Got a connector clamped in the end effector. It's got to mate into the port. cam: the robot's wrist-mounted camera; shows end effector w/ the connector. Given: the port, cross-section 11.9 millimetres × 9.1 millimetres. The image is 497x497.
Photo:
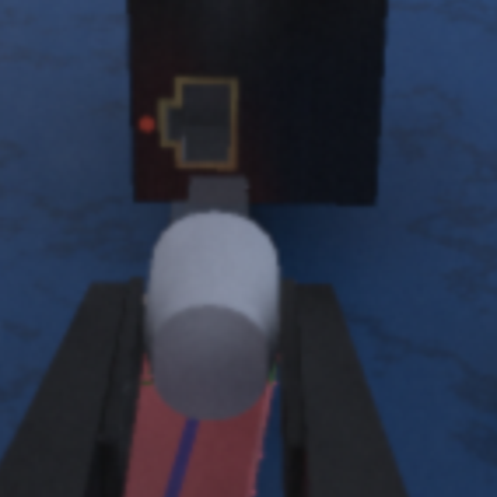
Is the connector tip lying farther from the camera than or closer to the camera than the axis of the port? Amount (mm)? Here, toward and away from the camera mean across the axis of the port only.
0.2 mm farther
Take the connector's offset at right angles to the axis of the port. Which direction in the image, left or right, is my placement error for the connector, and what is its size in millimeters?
Right, 2.6 mm
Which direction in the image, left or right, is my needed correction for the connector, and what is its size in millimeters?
Left, 2.6 mm
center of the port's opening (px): (206, 124)
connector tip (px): (218, 219)
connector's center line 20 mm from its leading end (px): (213, 297)
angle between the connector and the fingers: 0°
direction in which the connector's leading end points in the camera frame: [-0.01, -0.44, 0.90]
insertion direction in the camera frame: [-0.01, -0.44, 0.90]
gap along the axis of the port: 31.6 mm
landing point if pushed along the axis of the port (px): (223, 126)
